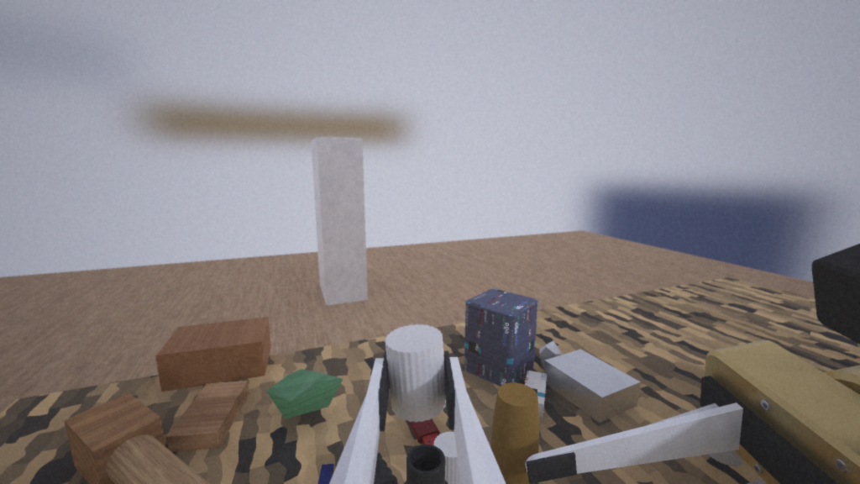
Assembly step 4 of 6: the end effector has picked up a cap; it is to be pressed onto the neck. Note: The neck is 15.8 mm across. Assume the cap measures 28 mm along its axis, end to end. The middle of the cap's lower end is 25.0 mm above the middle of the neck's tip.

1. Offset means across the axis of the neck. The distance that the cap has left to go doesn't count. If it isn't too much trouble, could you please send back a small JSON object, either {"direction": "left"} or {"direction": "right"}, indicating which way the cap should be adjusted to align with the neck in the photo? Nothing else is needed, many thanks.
{"direction": "right"}

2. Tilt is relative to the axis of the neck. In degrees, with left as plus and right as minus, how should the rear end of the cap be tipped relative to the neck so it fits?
-4°

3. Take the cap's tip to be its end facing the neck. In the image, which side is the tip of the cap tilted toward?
Right

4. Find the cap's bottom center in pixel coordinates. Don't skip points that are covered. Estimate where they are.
(418, 402)

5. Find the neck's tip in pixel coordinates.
(425, 458)

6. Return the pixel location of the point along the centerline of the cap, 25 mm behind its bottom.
(414, 345)

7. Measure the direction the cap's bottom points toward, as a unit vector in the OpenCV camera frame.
[0.06, 0.97, 0.24]

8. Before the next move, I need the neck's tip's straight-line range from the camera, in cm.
17.4 cm

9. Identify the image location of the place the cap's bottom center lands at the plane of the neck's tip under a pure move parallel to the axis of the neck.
(419, 456)
